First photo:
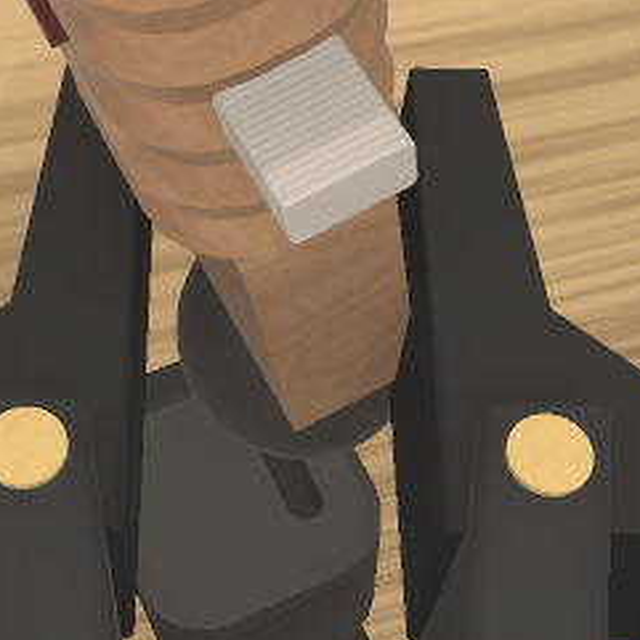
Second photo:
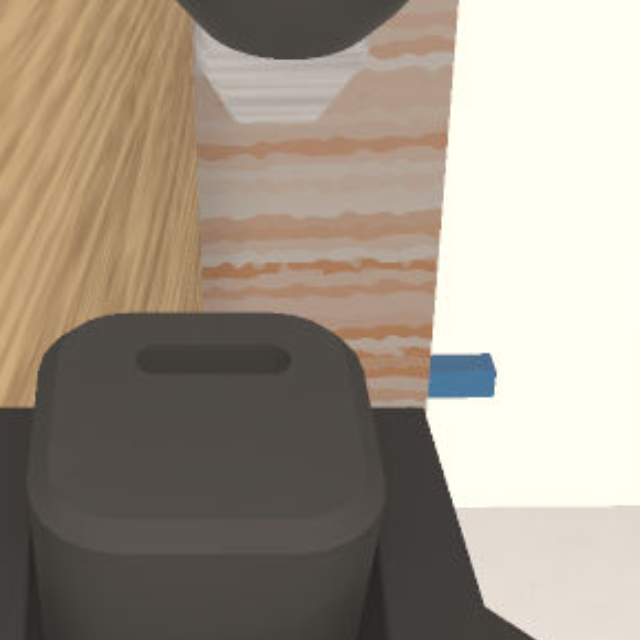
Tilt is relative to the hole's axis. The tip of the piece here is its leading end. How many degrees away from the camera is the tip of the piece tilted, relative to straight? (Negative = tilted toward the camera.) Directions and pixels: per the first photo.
2°
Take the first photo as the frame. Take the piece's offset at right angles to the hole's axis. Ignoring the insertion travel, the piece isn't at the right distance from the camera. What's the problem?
It's too close to the camera.
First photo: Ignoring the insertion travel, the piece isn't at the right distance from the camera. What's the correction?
Move it farther from the camera.
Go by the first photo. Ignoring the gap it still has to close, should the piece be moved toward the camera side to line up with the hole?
No
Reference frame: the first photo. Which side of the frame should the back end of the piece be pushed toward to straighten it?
Right
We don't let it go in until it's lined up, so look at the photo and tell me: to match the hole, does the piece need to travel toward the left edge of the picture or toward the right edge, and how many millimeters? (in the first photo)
Toward the left edge, 3.3 mm
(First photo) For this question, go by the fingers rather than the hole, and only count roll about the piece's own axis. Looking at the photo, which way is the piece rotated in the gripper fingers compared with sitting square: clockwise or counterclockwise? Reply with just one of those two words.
counterclockwise
